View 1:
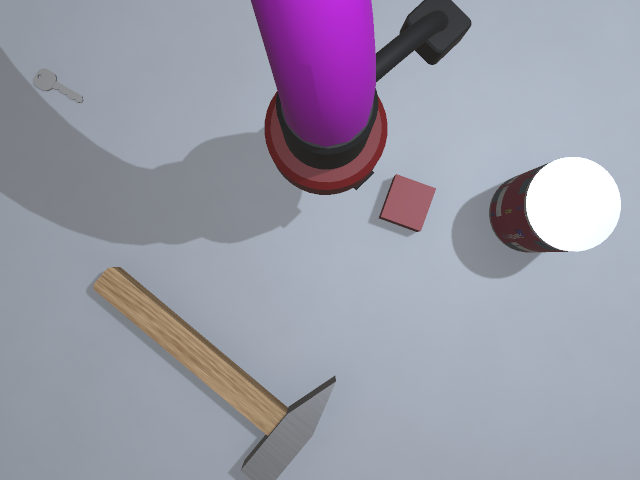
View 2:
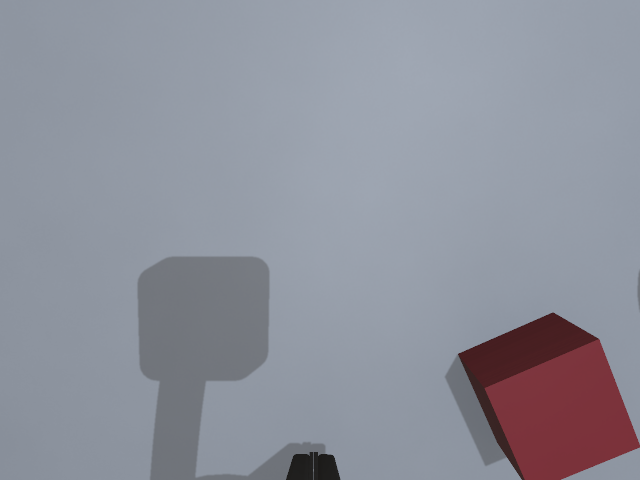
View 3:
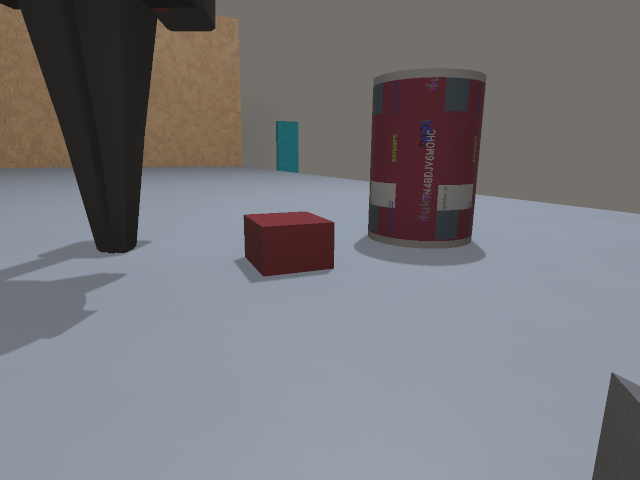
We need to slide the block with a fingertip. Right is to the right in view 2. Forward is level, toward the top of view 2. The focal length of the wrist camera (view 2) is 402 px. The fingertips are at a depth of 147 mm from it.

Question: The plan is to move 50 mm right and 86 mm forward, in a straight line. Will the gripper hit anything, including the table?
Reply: No.
